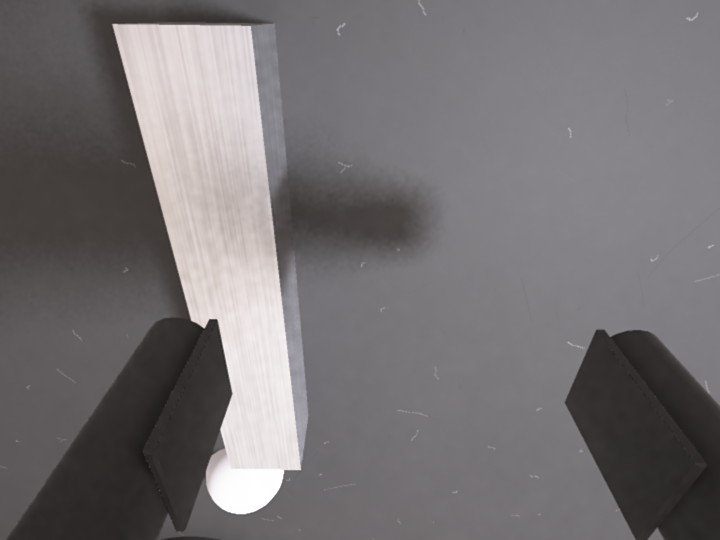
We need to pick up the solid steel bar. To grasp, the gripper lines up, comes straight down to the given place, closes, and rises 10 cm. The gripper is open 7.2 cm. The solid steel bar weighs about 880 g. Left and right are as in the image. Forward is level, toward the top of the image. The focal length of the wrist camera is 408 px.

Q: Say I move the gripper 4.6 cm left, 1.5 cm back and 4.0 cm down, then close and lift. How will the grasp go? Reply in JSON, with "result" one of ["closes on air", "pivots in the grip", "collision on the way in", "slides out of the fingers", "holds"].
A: {"result": "holds"}

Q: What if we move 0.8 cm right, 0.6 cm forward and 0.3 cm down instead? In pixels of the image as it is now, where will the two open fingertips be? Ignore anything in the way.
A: [263, 325] and [620, 335]

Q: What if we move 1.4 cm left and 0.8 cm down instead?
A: [172, 331] and [497, 340]
